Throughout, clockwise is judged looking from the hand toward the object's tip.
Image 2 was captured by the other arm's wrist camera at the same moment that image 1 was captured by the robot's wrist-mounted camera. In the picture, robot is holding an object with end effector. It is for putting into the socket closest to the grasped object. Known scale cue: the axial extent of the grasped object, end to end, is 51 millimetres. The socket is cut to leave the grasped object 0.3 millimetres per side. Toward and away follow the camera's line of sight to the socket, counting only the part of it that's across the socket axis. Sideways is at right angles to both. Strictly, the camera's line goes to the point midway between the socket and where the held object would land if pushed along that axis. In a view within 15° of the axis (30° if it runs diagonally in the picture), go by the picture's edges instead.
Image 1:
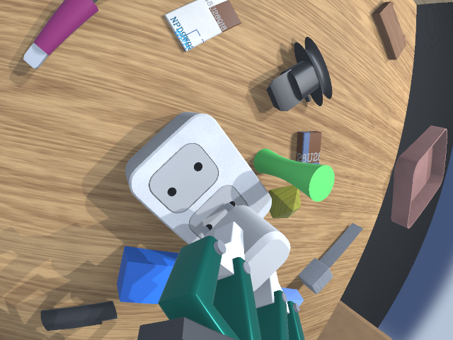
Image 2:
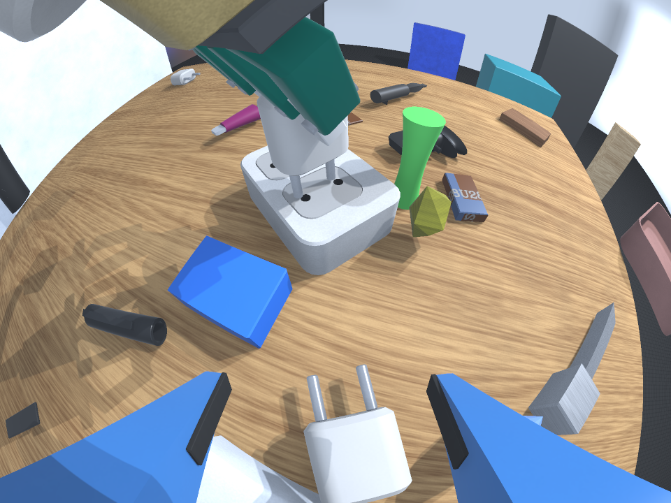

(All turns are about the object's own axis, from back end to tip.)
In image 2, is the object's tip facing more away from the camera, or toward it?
away
